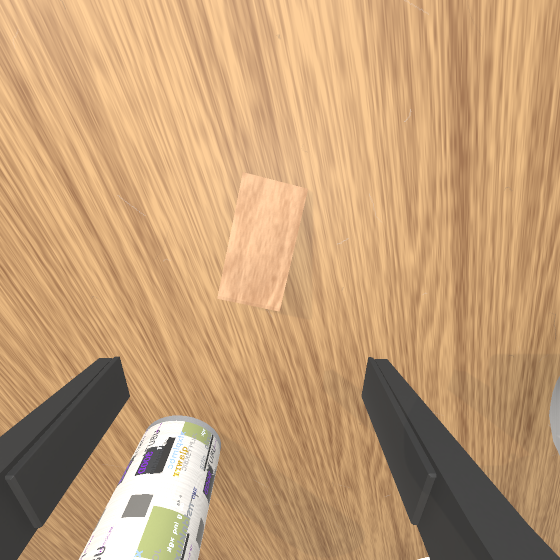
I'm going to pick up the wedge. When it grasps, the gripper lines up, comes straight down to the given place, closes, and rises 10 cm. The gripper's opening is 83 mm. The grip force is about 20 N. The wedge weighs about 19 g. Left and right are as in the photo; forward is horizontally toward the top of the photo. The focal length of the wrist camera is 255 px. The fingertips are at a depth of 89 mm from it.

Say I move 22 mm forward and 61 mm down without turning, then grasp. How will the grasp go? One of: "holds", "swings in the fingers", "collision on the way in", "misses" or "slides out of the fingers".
misses
